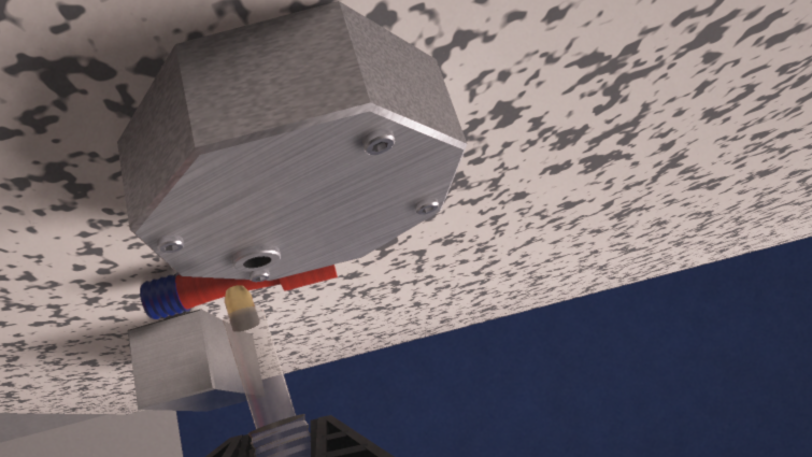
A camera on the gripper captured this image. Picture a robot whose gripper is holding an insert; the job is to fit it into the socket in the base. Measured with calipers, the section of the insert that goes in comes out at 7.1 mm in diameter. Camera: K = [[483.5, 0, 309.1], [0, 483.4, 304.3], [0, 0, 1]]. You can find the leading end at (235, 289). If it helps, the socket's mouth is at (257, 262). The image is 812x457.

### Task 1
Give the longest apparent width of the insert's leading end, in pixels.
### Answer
18 px

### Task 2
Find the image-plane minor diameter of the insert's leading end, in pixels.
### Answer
7 px

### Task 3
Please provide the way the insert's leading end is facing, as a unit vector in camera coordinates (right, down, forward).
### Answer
[-0.32, -0.90, 0.29]

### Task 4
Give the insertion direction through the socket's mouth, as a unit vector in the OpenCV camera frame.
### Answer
[-0.23, -0.94, 0.26]

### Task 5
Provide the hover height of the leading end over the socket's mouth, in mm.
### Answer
5.6 mm

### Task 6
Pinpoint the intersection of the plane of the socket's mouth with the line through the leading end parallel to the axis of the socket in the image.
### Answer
(231, 269)

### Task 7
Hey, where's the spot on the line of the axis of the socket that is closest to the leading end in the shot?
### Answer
(261, 282)

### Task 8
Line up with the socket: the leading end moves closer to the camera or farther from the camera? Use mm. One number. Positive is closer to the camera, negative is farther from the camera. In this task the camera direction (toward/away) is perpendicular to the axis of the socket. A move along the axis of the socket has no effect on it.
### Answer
1.3

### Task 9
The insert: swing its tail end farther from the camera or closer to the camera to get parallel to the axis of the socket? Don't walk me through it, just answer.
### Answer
farther

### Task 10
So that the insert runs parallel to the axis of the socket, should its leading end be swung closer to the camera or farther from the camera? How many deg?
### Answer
closer, 2 degrees

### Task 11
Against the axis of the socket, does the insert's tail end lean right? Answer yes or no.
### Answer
yes
